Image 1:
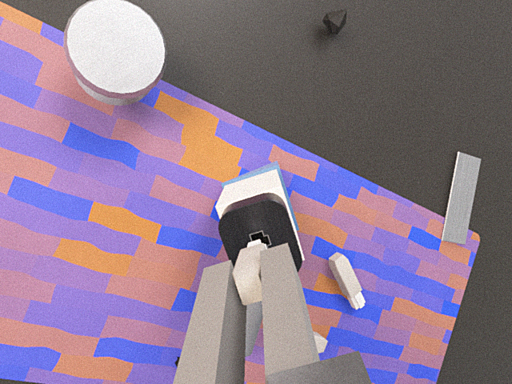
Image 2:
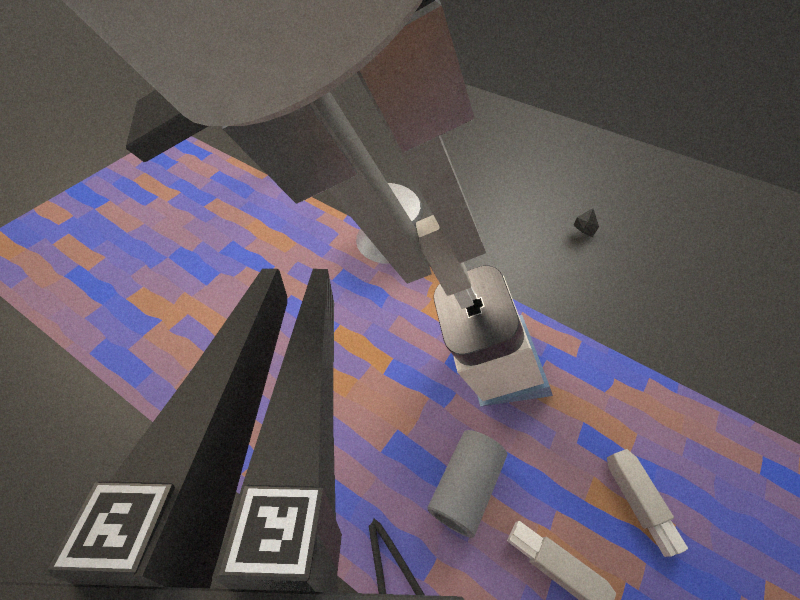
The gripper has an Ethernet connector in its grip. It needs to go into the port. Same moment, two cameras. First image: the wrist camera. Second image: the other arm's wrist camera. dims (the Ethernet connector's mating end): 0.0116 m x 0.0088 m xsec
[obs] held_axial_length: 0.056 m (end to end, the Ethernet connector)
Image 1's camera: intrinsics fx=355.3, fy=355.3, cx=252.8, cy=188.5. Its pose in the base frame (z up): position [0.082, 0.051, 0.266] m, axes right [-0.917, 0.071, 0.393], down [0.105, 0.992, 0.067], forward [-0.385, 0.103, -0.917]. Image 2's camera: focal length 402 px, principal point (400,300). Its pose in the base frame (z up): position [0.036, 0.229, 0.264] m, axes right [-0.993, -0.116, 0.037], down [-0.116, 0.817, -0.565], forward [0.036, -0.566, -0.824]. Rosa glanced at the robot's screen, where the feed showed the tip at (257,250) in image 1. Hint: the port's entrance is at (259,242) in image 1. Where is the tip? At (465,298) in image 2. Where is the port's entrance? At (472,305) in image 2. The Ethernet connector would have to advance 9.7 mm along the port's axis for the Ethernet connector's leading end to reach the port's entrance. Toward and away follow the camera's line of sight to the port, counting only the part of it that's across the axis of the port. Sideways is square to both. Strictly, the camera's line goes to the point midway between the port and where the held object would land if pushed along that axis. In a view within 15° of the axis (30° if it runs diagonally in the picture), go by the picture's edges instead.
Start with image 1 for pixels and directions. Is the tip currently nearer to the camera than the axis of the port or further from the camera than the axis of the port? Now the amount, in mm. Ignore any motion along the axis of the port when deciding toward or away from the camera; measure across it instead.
further, 0.9 mm

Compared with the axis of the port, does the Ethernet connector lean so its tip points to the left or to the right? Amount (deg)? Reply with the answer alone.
right, 2 deg

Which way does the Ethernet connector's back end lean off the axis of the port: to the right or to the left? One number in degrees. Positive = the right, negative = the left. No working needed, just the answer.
-2

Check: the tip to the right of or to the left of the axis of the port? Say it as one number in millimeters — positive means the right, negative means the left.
-1.0

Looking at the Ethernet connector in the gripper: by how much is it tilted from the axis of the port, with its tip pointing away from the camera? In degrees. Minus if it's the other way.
7
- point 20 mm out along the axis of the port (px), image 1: (259,257)
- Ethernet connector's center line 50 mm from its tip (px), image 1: (251,284)
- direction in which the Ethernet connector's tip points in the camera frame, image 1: [0.06, -0.10, 0.99]
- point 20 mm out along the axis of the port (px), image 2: (462,287)
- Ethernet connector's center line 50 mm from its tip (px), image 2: (432,234)
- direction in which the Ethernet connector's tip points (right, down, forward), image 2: [0.41, 0.56, 0.72]
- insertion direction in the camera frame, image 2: [0.39, 0.46, 0.79]
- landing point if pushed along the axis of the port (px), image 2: (470,307)
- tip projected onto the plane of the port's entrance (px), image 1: (257,244)
